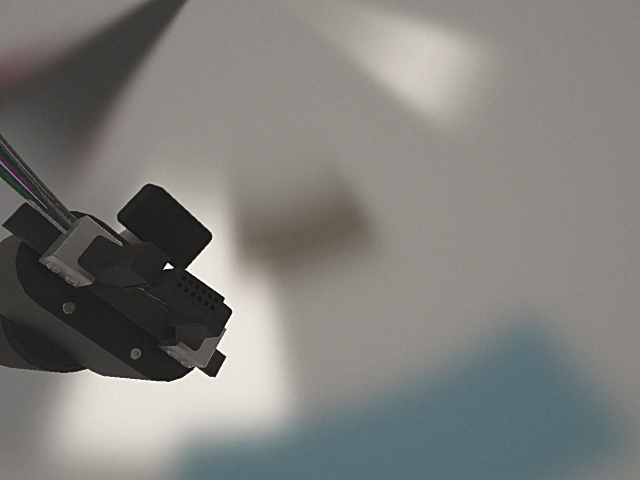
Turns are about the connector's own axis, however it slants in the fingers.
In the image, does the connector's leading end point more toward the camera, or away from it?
toward
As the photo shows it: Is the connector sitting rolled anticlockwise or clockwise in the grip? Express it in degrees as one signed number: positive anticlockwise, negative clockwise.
+5
